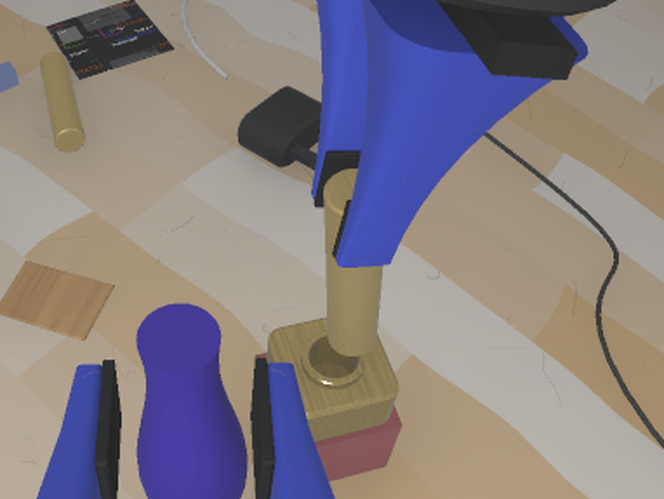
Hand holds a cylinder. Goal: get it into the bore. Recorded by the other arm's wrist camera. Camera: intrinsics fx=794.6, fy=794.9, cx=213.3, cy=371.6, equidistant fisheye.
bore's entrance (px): (333, 356)
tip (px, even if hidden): (352, 335)
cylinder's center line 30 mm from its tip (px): (353, 282)
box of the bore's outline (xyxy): [308, 335, 359, 378]
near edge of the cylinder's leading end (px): (348, 355)
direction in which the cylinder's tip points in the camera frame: [0.13, 0.45, 0.88]
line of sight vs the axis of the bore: 33°
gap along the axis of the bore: 8 mm
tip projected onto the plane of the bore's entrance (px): (349, 350)
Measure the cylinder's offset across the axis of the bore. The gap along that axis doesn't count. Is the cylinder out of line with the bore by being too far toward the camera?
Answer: No
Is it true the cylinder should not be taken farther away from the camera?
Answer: Yes
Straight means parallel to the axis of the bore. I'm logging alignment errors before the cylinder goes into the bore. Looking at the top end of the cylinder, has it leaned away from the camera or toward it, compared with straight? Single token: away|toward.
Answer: toward
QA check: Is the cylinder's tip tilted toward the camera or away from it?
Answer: The tip is tilted 6° away from the camera.
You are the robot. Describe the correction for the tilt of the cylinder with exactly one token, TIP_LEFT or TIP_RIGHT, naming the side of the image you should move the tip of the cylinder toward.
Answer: TIP_LEFT
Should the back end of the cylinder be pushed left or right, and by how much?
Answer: Right, 5°
